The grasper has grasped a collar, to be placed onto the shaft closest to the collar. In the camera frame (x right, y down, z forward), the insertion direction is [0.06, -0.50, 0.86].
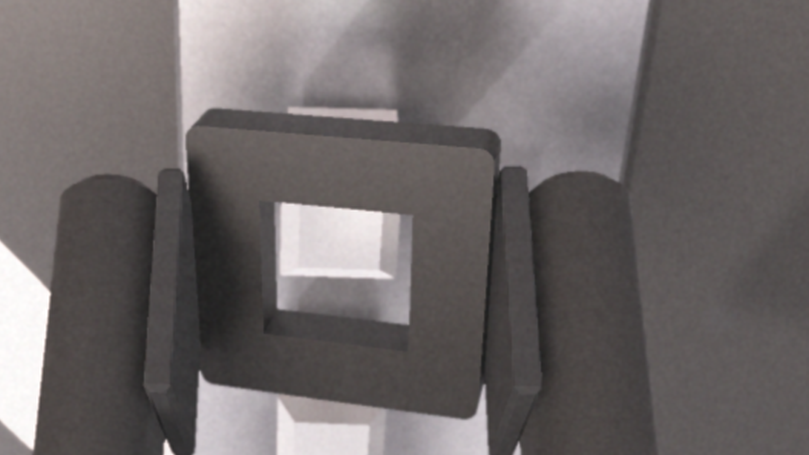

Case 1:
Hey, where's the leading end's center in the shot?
[346, 253]
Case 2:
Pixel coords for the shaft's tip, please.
[340, 232]
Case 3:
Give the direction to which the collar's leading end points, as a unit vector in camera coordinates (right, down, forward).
[0.29, -0.48, 0.83]
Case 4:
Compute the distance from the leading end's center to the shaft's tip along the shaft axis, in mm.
16
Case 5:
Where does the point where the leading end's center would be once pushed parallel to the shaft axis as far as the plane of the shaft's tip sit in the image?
[346, 180]
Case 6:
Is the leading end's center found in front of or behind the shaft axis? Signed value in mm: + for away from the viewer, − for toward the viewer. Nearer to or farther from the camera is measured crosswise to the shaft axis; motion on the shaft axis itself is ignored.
-6
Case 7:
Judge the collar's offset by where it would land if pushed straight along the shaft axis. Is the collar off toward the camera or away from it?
toward
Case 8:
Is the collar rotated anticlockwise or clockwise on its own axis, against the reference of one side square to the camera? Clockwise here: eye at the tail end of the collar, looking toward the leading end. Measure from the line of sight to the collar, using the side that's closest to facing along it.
anticlockwise
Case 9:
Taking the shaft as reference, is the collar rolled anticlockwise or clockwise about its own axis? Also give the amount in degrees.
2° anticlockwise
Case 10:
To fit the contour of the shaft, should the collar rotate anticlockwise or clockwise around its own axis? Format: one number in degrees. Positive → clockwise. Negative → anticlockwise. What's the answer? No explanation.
2
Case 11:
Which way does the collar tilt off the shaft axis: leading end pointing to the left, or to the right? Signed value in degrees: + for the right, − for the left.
13
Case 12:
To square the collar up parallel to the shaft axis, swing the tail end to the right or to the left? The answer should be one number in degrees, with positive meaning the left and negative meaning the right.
-13
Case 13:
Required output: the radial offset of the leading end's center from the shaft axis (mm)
6
